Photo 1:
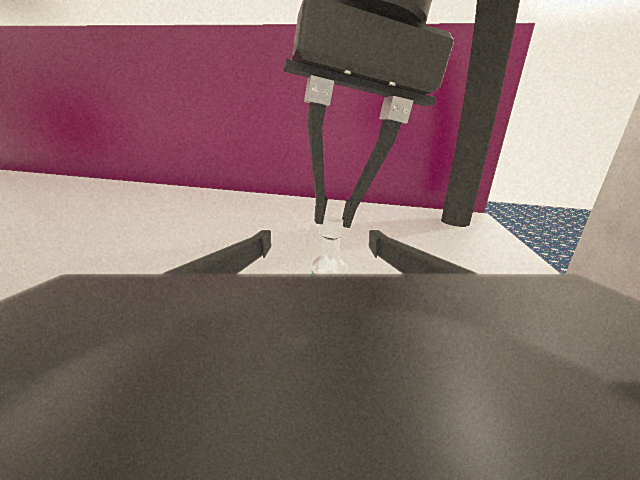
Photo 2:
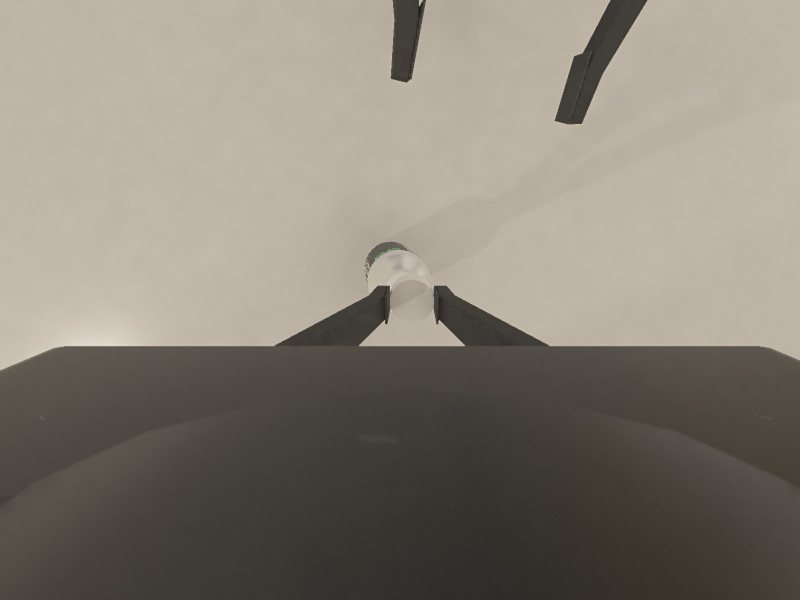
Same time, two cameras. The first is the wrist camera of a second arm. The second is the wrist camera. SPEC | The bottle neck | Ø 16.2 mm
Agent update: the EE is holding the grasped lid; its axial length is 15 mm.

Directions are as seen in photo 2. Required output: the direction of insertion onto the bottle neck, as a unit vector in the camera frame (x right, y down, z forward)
[-0.15, -0.24, 0.96]
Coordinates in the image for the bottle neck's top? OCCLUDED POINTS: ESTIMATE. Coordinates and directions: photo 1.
(331, 236)
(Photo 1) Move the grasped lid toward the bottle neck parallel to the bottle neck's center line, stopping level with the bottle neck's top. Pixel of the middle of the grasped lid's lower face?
(329, 237)
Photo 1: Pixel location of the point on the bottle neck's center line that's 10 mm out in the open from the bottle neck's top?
(332, 226)
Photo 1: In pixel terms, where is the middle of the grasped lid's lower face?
(329, 234)
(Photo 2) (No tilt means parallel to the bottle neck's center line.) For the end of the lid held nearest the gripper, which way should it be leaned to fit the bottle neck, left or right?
right
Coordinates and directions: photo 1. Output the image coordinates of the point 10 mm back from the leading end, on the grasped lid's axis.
(331, 224)
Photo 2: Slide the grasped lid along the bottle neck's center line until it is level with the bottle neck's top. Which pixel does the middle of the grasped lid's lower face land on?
(411, 292)
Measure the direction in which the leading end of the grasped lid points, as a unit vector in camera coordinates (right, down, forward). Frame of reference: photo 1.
[-0.19, 0.92, 0.34]
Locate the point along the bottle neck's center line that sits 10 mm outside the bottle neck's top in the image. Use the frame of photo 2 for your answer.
(409, 299)
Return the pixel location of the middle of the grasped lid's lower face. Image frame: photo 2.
(411, 293)
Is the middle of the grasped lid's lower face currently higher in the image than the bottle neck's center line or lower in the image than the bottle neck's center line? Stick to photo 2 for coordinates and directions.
Higher
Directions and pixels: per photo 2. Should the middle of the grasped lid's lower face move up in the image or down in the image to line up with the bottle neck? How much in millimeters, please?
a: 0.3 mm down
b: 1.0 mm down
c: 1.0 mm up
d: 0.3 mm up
b
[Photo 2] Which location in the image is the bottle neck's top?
(406, 294)
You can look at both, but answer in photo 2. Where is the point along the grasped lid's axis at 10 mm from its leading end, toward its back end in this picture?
(411, 298)
